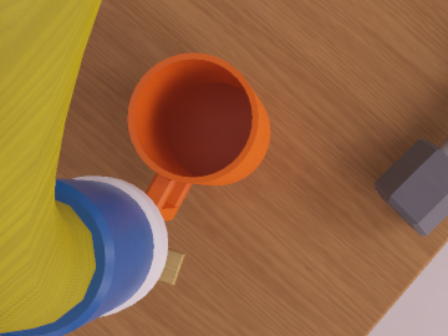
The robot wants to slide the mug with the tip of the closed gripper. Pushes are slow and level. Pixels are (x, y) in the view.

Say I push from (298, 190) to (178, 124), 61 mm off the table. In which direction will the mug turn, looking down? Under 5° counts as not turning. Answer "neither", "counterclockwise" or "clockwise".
neither
